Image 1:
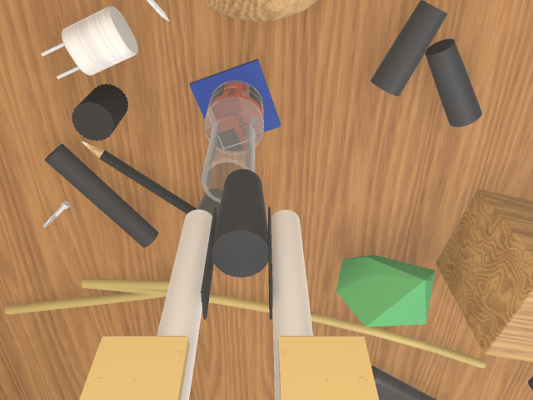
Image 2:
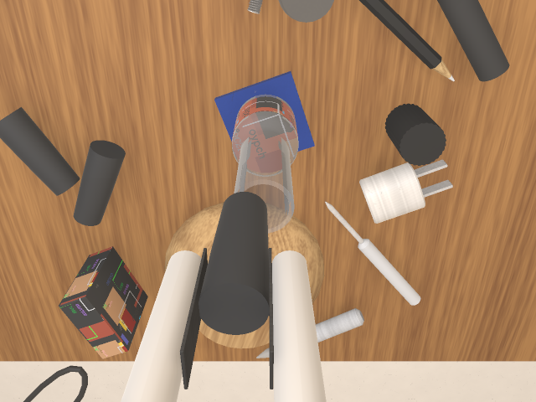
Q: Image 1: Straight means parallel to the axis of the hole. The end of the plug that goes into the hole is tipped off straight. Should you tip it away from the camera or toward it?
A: toward
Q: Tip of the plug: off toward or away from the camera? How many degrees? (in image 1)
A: Away, 3°
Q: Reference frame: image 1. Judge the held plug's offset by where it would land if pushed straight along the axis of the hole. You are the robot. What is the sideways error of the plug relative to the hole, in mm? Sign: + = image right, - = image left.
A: +6.1 mm
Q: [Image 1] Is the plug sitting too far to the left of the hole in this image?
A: No
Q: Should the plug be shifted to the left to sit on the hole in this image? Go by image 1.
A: Yes
